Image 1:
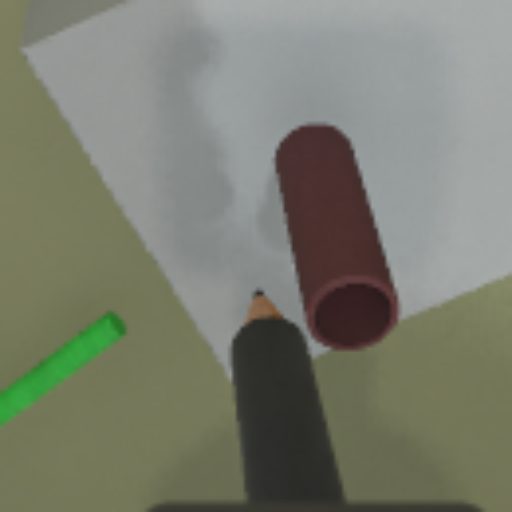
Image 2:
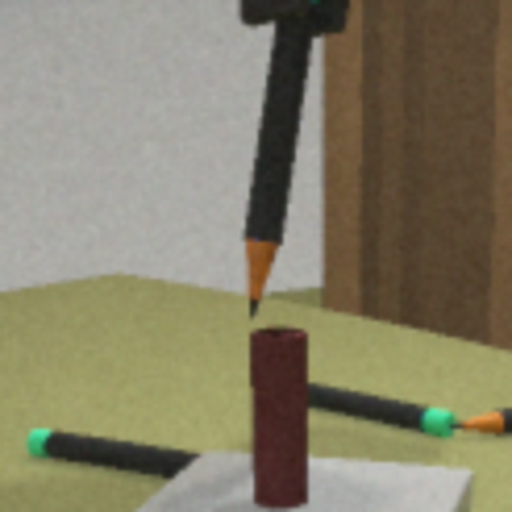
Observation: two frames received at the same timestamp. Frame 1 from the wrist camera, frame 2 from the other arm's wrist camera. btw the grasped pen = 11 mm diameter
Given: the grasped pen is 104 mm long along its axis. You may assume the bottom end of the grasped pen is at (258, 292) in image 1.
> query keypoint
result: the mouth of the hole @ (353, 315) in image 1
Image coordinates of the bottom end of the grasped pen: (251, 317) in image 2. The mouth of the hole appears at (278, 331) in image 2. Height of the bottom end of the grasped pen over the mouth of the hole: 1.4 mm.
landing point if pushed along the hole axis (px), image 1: (257, 286)

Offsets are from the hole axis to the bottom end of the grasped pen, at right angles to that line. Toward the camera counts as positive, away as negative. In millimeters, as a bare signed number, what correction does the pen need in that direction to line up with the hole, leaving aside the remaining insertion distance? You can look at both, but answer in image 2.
15

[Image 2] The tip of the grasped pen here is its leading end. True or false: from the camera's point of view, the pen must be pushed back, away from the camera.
False

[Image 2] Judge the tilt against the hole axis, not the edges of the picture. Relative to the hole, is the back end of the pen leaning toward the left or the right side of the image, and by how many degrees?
Toward the right side, 9 degrees

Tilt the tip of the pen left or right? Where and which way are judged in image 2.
Right
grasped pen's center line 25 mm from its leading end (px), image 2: (264, 231)
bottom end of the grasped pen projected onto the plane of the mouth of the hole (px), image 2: (252, 322)
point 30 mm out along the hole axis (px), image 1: (386, 447)
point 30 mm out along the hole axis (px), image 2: (277, 222)

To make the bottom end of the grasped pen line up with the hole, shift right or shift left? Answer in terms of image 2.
right

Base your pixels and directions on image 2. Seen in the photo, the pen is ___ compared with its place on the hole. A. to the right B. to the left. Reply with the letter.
B

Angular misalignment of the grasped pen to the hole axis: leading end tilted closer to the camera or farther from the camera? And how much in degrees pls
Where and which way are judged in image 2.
12° closer

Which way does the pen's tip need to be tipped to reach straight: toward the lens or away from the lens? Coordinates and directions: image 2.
Away from the lens, by 12°.
